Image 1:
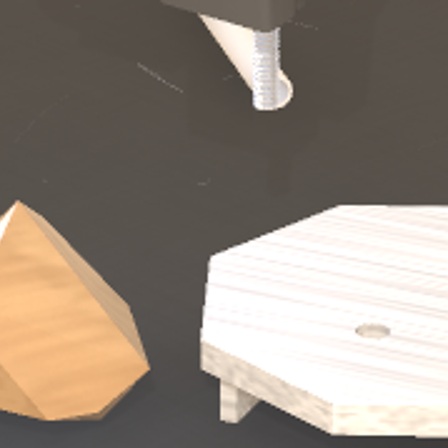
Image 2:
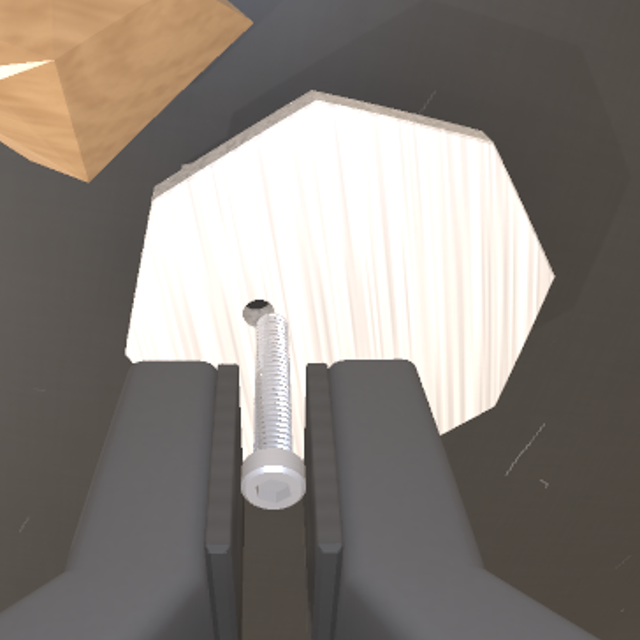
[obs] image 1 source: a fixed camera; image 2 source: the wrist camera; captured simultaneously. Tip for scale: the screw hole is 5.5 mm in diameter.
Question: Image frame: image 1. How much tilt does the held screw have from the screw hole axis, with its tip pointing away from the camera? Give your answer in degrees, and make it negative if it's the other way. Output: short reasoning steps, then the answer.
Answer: If it were straight, the held screw would be seen about 67° from end-on
It's seen about 61° from end-on
Its rear end leans 67 - 61 = 6° closer to the camera, so its tip points farther from the camera
Answer: 6
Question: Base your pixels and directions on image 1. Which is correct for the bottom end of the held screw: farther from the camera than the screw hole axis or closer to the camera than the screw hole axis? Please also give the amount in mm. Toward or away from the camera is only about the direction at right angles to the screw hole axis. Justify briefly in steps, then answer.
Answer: Image 1: tip at [265, 105], screw hole at [372, 331]
Image 2: tip at [272, 325], screw hole at [258, 313]
Let g be the gap along the axis, d the offset away from image 1's camera, and s the offset to the right in image 1
s ≈ -17.1 mm
In image 1 it looks 35.0 mm out along the axis: 0.89 g + 0.45 d + 0.01 s = 35.0
In image 2 it looks 1.4 mm across the axis (right is positive): 0.9 d + 0.44 s = 1.4
Solving: g = 34.5 mm, d = 9.9 mm
Answer: Farther, 9.9 mm
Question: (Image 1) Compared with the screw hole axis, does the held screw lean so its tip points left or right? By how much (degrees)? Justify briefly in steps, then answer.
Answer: Tip at [265, 105]
10 mm back along its center line: [266, 48]
If it were straight, that would be at [266, 45]
The difference has a component of 0.2 px right
At about 6.48 px/mm, that's 0.2 / 6.48 = 0.0 mm
Its rear end leans asin(0.0 / 10) = 0° that way
Answer: 0 degrees
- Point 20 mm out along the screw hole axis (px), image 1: [374, 215]
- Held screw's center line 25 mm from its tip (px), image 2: [273, 479]
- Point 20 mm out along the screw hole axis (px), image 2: [268, 384]
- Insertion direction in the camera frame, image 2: [-0.09, -0.51, 0.85]
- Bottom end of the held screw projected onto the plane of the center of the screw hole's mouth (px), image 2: [253, 207]
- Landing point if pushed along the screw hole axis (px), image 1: [265, 302]
